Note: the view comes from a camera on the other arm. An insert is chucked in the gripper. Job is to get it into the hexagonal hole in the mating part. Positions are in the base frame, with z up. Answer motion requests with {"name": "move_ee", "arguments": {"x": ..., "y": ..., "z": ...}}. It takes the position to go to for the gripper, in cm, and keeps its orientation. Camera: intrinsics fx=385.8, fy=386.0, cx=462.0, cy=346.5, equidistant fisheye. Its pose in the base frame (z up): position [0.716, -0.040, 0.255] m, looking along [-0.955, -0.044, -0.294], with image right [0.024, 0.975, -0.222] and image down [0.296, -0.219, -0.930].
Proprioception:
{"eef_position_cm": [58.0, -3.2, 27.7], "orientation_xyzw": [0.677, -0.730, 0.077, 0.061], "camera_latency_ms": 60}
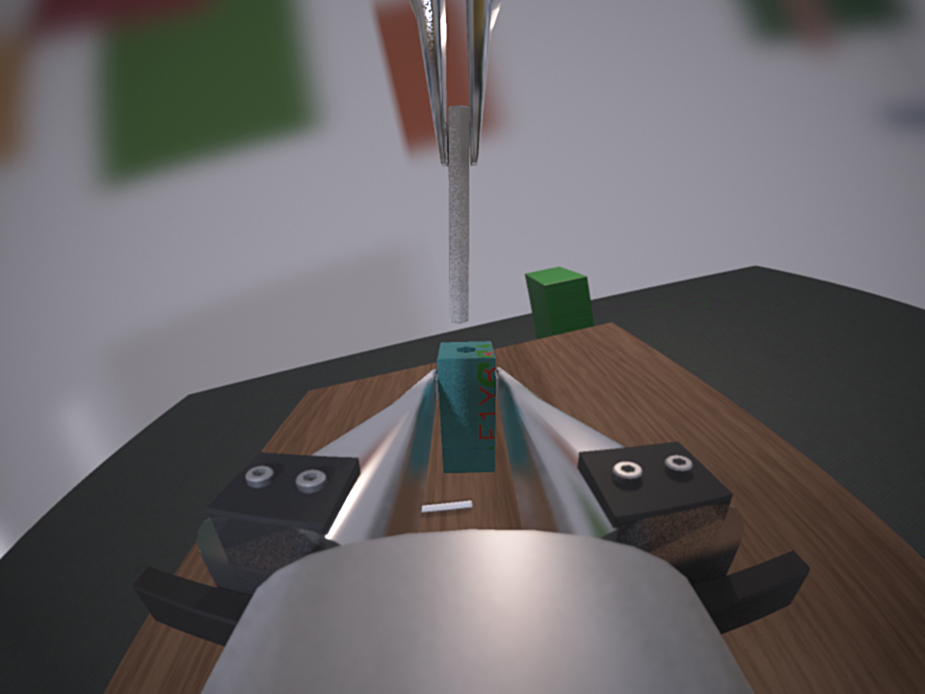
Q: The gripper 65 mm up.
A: {"name": "move_ee", "arguments": {"x": 58.0, "y": -3.2, "z": 34.2}}
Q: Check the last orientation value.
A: [0.677, -0.730, 0.077, 0.061]
